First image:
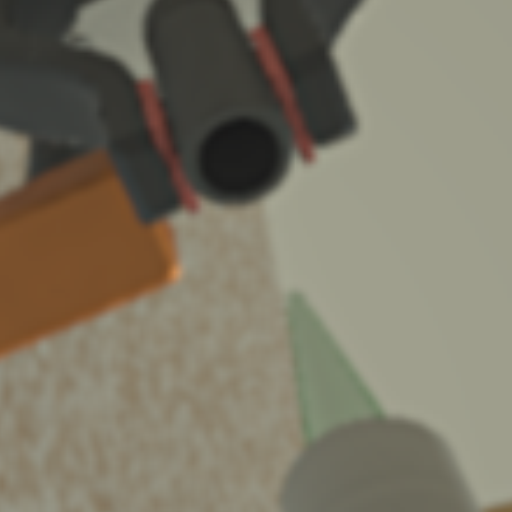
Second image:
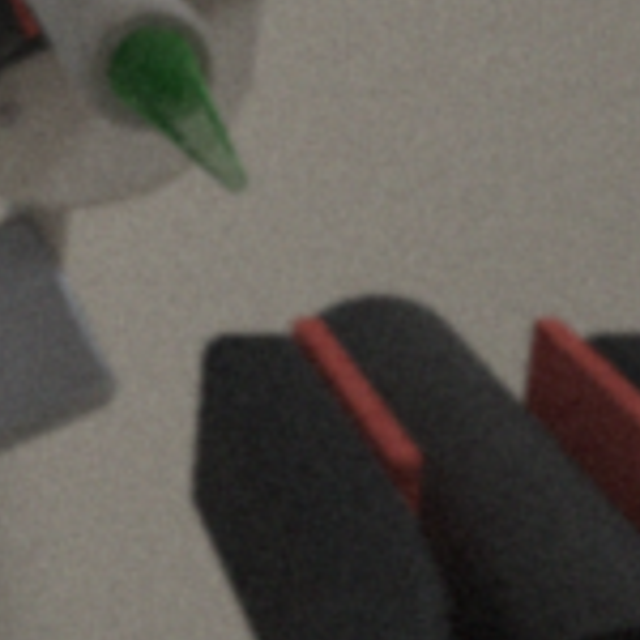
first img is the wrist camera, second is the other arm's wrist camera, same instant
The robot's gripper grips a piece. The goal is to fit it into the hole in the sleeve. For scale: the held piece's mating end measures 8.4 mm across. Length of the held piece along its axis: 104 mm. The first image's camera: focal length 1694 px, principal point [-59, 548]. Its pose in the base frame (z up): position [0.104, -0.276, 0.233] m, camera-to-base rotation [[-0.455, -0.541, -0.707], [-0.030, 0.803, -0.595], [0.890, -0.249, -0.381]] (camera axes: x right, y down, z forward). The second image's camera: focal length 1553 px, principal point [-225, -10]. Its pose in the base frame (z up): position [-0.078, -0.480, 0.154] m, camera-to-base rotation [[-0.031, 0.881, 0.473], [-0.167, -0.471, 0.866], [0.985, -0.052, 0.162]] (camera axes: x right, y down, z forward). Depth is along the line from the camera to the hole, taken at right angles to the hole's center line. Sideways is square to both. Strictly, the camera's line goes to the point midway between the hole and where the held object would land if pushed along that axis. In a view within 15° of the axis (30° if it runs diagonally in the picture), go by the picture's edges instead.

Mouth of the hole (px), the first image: [238, 157]
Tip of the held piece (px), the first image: [294, 299]
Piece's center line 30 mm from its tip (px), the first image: [366, 485]
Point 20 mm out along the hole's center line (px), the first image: [271, 244]
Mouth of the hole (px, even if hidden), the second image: [367, 380]
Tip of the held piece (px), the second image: [237, 183]
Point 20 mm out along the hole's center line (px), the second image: [267, 245]
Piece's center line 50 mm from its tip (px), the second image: [108, 14]
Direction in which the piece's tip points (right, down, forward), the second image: [0.00, 0.25, -0.97]
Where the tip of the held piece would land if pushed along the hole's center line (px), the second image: [372, 357]
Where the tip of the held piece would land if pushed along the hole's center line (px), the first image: [245, 168]
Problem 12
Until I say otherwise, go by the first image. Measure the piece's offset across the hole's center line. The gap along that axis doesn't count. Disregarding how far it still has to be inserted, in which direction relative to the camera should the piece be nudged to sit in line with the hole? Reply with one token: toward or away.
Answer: toward
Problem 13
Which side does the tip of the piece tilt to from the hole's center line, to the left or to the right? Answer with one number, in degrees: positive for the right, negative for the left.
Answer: 0
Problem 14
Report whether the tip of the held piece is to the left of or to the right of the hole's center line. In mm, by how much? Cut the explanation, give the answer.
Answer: 0 mm
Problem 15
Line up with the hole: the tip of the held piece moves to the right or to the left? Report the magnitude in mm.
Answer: 0 mm
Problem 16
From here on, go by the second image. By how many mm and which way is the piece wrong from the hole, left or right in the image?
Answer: 1 mm right
